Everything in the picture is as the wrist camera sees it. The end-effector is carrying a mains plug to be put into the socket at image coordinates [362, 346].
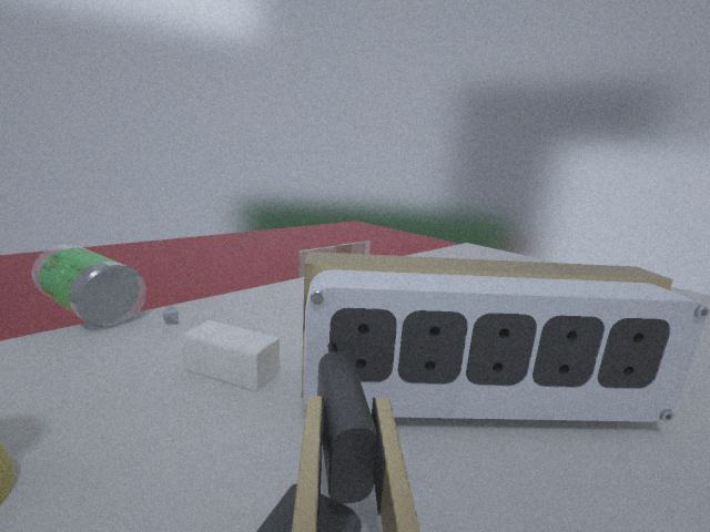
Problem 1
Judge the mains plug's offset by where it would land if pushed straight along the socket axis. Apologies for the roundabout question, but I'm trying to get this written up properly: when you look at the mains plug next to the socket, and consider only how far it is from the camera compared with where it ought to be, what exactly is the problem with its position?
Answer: It's too far from the camera

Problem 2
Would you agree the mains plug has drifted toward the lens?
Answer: No

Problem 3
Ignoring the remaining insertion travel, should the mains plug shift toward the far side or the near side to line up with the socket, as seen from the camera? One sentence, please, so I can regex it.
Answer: It should shift toward the near side.

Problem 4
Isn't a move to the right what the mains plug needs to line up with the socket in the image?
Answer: Yes

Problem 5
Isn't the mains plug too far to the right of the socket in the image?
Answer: No

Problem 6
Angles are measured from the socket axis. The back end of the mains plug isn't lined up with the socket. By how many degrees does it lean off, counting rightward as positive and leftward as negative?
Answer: +7°

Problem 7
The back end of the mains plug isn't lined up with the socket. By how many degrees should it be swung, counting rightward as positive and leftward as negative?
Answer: -7°

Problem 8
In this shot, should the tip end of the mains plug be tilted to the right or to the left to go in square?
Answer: It should be tilted to the right.
